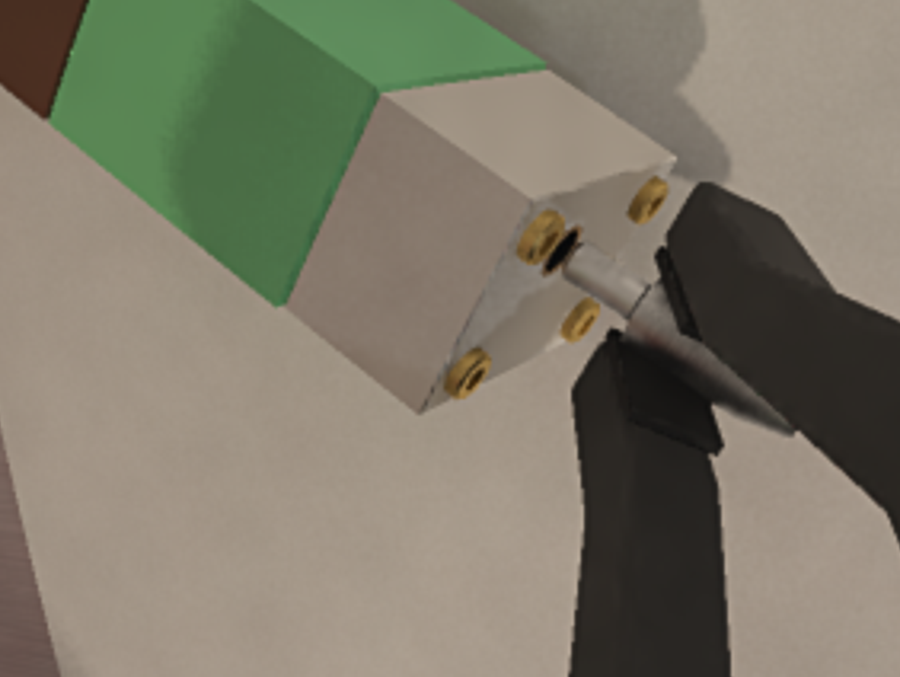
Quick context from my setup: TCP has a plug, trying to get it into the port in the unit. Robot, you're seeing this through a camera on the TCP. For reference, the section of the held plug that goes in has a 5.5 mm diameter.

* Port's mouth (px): [561, 250]

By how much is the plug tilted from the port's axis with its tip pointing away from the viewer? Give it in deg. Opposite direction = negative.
-5
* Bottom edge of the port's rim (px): [547, 270]
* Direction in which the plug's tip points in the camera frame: [-0.81, -0.56, 0.18]

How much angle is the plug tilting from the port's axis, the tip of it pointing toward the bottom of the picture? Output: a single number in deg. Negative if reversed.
3
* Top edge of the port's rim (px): [576, 230]
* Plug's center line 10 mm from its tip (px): [638, 301]
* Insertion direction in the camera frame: [-0.76, -0.60, 0.25]
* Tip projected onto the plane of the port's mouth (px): [559, 248]
